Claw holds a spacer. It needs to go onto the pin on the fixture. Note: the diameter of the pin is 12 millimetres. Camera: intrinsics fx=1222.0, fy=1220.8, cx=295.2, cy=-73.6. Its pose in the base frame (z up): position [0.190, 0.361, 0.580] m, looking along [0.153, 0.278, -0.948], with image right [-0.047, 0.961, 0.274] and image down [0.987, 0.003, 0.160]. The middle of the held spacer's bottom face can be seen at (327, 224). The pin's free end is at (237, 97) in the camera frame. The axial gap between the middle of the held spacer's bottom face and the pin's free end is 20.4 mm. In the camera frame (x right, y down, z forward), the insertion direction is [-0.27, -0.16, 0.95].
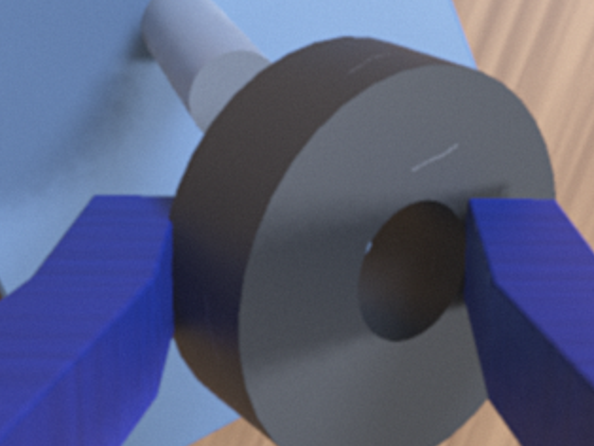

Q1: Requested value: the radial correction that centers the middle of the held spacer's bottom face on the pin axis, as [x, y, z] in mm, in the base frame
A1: [-8.4, -5.7, 0.0]

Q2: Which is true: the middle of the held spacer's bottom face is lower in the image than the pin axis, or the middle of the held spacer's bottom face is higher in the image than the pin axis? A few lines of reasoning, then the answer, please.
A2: Leading end at (327, 224), pin at (237, 97)
Gap along the axis ≈ 20.4 mm
Pushed straight on, it lands at (278, 161)
Its miss has a component of 67.3 px down in the image
Scale that way ≈ 7.72 px/mm
Offset = 67.3 / 7.72 = 8.7 mm
=> lower

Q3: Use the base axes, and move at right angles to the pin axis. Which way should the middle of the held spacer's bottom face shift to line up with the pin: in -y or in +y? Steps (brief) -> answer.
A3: Move right ≈ -5.2 mm, along [-0.05, 1.00, 0.00]
Move down in the image ≈ -8.7 mm, along [1.00, 0.05, 0.00]
y: -5.2 × 1.0 + -8.7 × 0.05 = -5.6 mm
=> -y

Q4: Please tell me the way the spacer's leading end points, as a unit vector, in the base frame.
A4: [0.02, -0.35, -0.94]

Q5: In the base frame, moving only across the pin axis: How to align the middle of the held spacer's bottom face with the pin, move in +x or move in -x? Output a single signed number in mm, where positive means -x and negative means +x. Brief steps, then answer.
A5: Move right ≈ -5.2 mm, along [-0.05, 1.00, 0.00]
Move down in the image ≈ -8.7 mm, along [1.00, 0.05, 0.00]
x: -5.2 × -0.05 + -8.7 × 1.0 = -8.4 mm
=> 8.4

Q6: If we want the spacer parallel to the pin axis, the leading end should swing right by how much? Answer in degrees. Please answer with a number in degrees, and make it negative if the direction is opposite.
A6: 21

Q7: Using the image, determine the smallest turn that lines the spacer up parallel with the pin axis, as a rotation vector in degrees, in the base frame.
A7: [21, 1, 0]
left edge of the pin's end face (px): (189, 101)
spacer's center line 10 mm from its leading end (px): (387, 256)
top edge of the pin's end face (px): (237, 50)
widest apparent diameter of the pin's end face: 98 px
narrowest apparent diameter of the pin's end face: 90 px
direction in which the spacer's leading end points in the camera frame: [-0.60, -0.13, 0.79]
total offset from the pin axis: 10.2 mm
